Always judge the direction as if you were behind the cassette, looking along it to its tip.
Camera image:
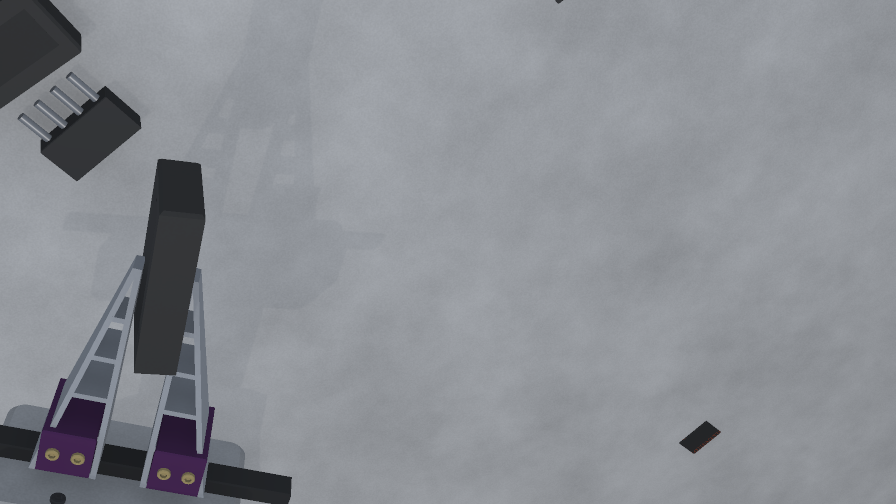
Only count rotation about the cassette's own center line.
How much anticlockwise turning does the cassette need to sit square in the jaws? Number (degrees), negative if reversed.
+9
